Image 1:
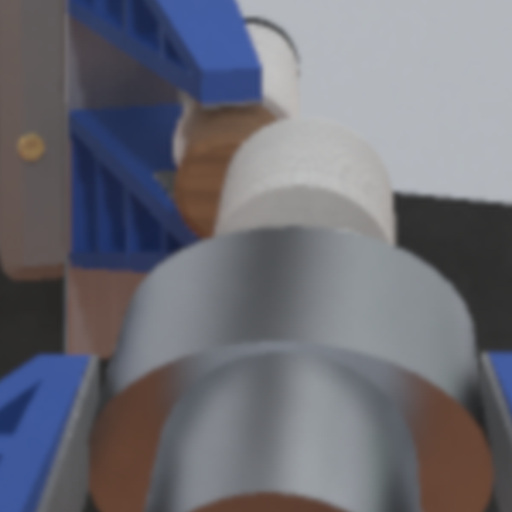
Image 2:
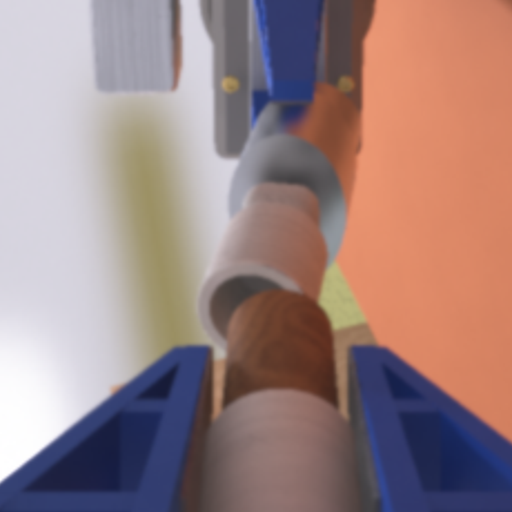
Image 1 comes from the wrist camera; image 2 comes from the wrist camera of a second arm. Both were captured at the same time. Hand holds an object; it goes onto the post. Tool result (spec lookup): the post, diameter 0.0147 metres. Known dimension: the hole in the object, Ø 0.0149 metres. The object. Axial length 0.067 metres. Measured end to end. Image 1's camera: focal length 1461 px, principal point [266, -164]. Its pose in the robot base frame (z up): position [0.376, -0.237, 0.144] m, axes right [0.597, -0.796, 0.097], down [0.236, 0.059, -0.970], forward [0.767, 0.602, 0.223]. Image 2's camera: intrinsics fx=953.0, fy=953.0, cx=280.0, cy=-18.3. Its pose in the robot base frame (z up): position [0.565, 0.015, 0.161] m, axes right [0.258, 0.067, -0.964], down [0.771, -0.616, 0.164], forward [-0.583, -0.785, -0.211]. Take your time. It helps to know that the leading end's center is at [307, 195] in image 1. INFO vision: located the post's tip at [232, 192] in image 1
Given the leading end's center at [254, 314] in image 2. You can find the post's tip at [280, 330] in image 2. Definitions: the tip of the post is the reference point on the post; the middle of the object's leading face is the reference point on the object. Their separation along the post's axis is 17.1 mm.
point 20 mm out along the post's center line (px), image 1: [225, 239]
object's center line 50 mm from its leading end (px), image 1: [286, 469]
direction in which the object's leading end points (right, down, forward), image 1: [0.06, -0.20, 0.98]
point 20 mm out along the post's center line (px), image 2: [280, 252]
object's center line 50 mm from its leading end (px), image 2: [302, 161]
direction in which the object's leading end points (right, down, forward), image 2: [-0.18, 0.31, -0.93]
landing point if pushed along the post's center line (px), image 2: [250, 386]
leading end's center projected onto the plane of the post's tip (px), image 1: [305, 158]

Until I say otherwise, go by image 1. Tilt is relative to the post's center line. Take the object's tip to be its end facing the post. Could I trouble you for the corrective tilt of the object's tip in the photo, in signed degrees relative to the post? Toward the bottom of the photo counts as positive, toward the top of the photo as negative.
+10°

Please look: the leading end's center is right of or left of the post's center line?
right

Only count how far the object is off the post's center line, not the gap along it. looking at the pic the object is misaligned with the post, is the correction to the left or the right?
to the left

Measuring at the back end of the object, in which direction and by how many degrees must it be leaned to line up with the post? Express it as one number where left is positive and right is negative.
-3°

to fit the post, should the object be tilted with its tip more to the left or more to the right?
left

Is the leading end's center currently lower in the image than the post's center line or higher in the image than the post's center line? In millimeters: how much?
higher, 4 mm

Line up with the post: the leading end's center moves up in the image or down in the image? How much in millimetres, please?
down, 4 mm

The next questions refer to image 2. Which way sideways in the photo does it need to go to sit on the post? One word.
right

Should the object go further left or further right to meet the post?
right
